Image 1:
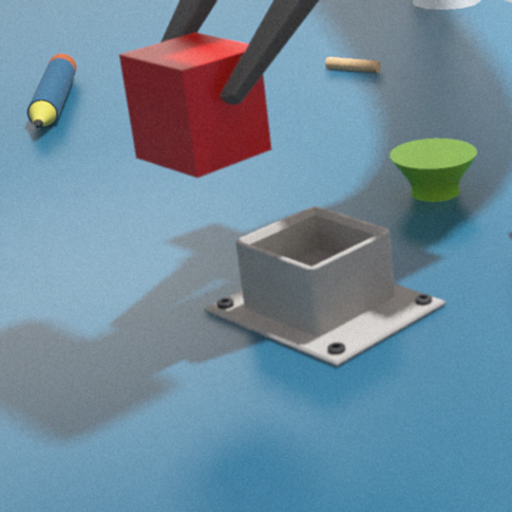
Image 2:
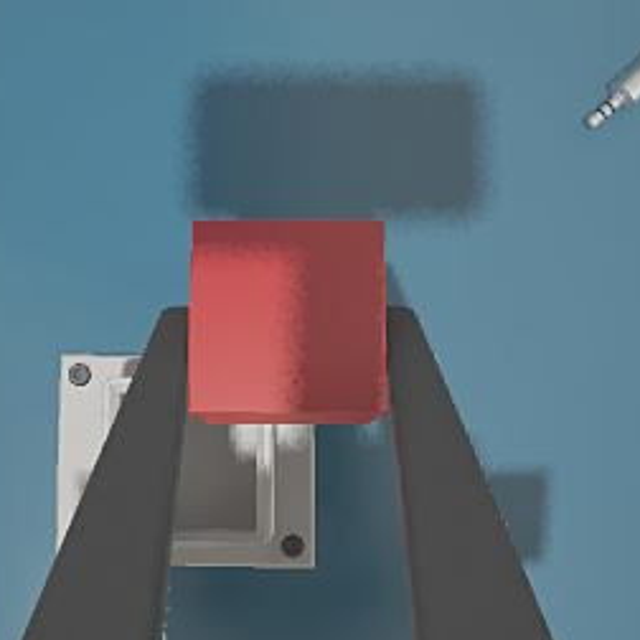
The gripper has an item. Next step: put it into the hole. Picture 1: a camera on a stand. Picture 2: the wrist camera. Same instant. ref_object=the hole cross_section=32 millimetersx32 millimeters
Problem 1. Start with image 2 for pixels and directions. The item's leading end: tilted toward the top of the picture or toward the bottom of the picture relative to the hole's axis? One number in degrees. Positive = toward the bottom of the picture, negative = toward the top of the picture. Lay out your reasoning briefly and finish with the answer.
Leading end at (288,344)
30 mm back along its center line: (287,319)
If it were straight, that would be at (287,319)
The difference has a component of 0.0 px toward the bottom of the picture
At about 6.0 px/mm, that's 0.0 / 6.0 = 0.0 mm
Its tail end leans asin(0.0 / 30) = 0° that way
Answer: 0
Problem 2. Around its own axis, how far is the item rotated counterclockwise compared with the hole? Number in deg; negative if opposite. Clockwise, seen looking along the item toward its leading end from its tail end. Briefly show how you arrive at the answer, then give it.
Across its leading end, its midline runs from (208,343) to (368,343)
Matched to the hole, that would run from (208,343) to (368,343)
So it's rolled about 0°
Answer: 0
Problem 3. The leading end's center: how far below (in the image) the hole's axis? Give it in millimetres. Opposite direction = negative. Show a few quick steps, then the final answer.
Leading end at (288,344), hole at (185,462)
Gap along the axis ≈ 31.8 mm
Pushed straight in, it lands at (288,362)
Its miss has a component of 101.0 px toward the top of the picture
Scale that way ≈ 4.35 px/mm
Offset = 101.0 / 4.35 = 23.2 mm
Answer: -23.2
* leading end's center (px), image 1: (204,154)
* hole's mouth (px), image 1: (313,235)
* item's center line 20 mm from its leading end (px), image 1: (196,95)
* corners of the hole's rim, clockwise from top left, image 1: (246,239), (314,210), (378,230), (311,263)
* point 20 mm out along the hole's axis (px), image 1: (307,181)
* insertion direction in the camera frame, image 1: [0.02, 0.89, 0.45]
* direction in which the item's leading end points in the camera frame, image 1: [0.02, 0.89, 0.45]
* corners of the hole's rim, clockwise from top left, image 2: (117,391), (256,393), (255,533), (115,529)
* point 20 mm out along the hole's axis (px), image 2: (174,461)
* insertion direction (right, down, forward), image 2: [0.00, 0.27, 0.96]
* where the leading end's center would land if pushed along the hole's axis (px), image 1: (216,241)
